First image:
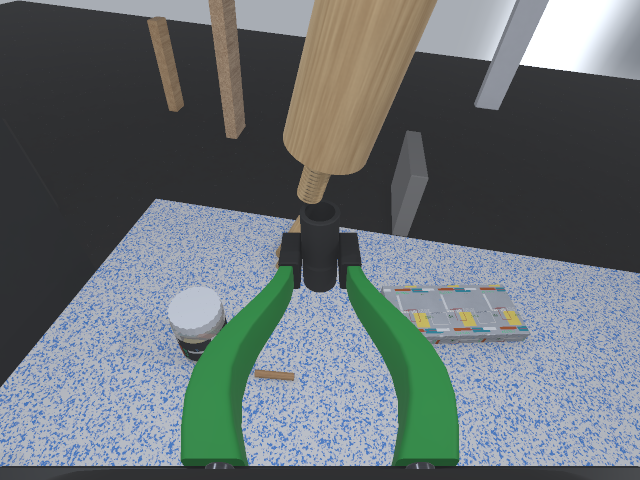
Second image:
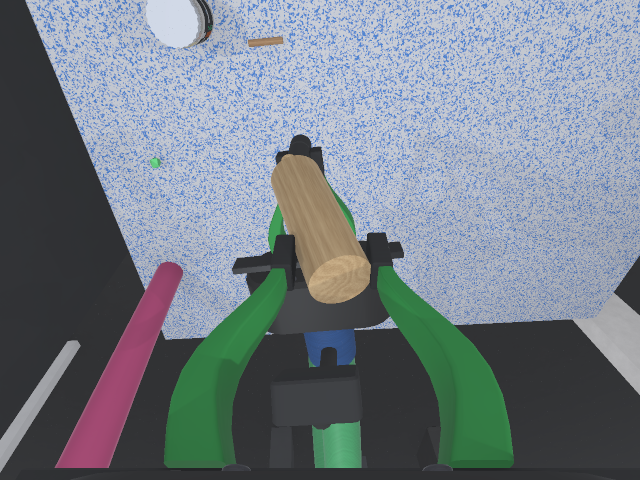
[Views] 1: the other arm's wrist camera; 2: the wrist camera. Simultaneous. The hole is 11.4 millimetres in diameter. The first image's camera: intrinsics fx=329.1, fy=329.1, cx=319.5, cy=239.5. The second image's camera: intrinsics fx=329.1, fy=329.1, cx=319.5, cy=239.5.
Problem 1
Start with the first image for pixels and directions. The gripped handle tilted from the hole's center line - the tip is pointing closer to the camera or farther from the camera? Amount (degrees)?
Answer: 6° farther
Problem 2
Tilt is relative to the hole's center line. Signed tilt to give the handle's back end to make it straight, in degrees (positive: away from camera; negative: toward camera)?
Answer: +6°
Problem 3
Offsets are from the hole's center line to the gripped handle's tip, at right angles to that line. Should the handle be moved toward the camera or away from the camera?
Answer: toward the camera
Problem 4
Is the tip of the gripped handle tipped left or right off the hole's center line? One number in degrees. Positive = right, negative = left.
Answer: -15
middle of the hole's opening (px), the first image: (319, 211)
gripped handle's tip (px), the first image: (309, 195)
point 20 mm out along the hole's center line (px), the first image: (319, 164)
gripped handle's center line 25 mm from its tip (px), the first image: (328, 139)
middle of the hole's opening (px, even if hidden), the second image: (297, 167)
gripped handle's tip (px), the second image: (288, 161)
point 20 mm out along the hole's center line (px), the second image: (294, 181)
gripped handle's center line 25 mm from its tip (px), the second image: (297, 181)
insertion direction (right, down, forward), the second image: [0.01, -0.58, 0.81]
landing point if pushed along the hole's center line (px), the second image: (288, 159)
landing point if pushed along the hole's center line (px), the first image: (309, 201)
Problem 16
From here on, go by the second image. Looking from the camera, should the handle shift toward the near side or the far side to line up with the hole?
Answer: Far side
